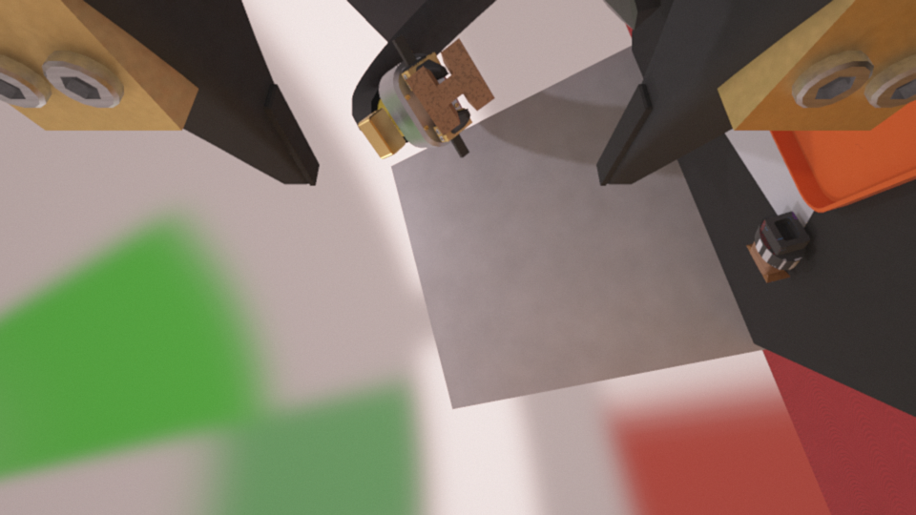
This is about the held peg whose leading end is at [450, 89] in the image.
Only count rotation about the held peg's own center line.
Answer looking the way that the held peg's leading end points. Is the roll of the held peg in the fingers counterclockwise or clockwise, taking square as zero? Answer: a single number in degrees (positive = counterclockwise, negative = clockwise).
-4
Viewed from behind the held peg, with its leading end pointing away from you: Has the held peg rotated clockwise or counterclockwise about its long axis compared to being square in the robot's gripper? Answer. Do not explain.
clockwise
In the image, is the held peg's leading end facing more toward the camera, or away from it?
toward
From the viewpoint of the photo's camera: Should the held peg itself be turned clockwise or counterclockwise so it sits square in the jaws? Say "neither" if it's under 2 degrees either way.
clockwise
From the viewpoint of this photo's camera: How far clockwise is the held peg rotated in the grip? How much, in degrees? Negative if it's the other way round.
-4
